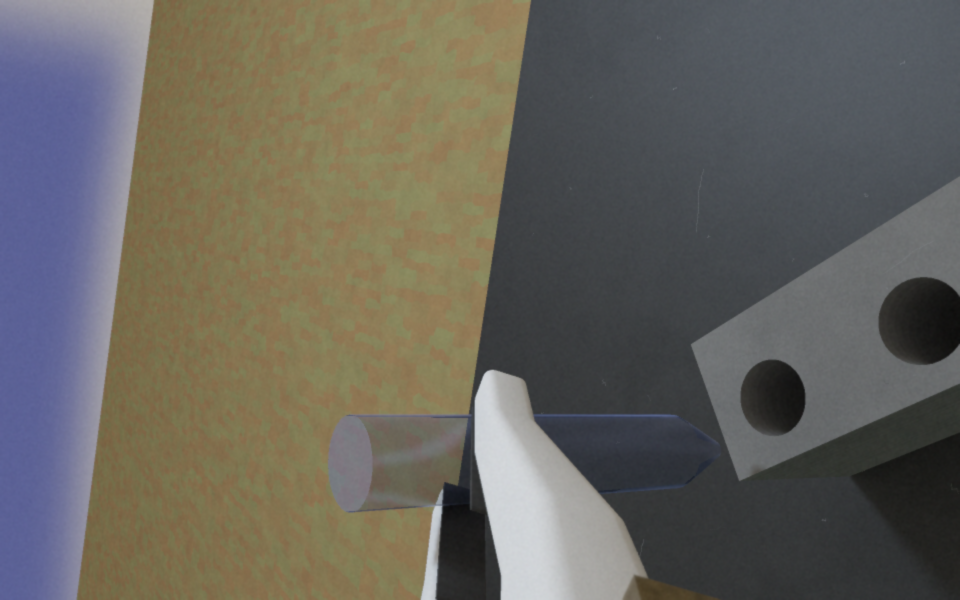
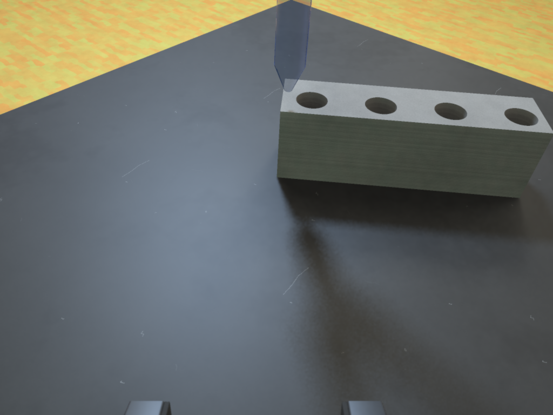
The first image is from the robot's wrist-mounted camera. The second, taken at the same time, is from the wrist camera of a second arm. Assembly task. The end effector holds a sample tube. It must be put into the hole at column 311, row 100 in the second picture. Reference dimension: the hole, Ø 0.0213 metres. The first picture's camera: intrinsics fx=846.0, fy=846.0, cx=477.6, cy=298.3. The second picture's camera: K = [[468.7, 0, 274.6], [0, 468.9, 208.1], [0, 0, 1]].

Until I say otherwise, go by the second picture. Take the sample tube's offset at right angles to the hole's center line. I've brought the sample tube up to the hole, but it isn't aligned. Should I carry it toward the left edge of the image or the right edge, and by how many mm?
The right edge, 16.1 mm
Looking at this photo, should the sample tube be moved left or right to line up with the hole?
It should be moved right.
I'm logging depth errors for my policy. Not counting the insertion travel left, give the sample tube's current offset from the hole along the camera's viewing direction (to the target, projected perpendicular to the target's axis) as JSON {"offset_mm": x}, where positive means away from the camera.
{"offset_mm": -9.1}
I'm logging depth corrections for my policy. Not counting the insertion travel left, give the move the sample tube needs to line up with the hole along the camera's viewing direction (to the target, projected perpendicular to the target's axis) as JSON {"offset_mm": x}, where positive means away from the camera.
{"offset_mm": 9.1}
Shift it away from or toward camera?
Away
